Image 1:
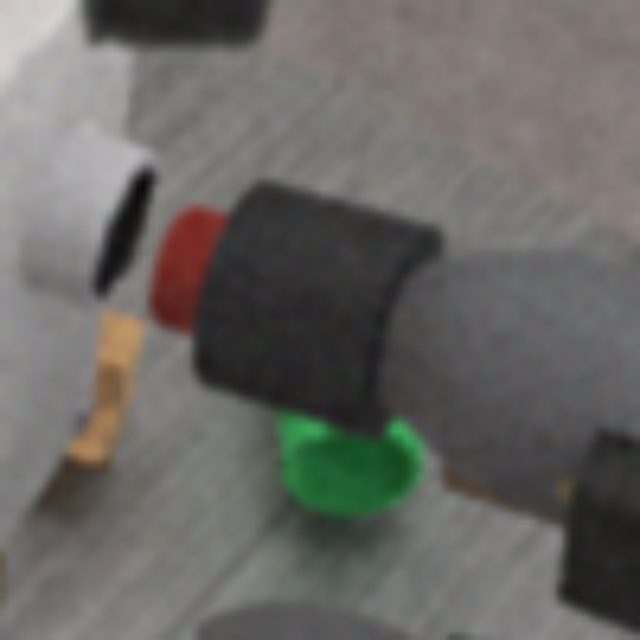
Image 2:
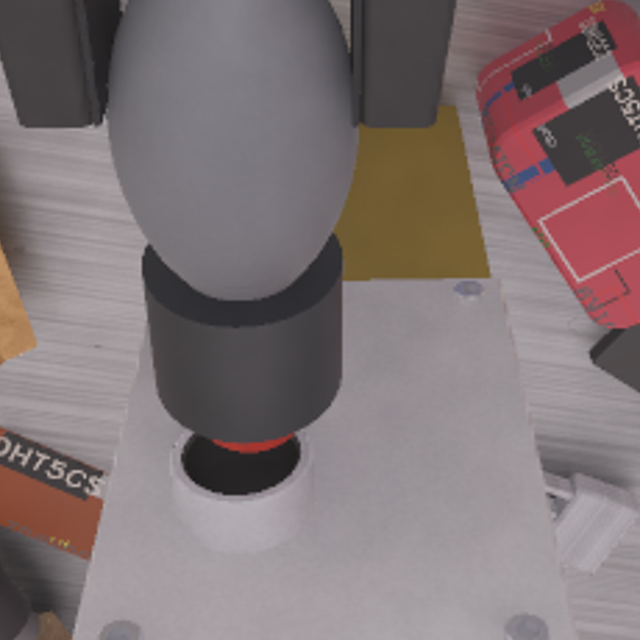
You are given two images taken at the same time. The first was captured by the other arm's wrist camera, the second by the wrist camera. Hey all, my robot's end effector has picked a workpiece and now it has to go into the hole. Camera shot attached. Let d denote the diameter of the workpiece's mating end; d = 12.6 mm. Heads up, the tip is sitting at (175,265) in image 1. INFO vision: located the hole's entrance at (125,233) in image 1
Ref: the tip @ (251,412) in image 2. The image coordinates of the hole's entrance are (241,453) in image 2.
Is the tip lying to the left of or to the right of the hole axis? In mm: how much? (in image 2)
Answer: 1.6 mm right
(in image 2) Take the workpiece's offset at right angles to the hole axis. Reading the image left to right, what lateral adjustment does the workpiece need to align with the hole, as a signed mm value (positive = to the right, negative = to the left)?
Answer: -1.6 mm
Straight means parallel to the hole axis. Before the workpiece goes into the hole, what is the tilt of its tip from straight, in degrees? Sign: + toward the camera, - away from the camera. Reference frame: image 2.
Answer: -8°
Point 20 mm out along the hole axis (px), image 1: (315,306)
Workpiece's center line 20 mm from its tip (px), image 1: (371,323)
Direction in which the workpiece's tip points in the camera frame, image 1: [-0.84, -0.26, 0.47]
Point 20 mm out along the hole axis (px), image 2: (230,314)
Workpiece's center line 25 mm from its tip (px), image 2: (241,245)
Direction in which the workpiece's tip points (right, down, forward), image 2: [0.00, 0.80, 0.60]
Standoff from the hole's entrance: 6.1 mm
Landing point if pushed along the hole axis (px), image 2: (254,452)
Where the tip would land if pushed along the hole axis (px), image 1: (118,243)
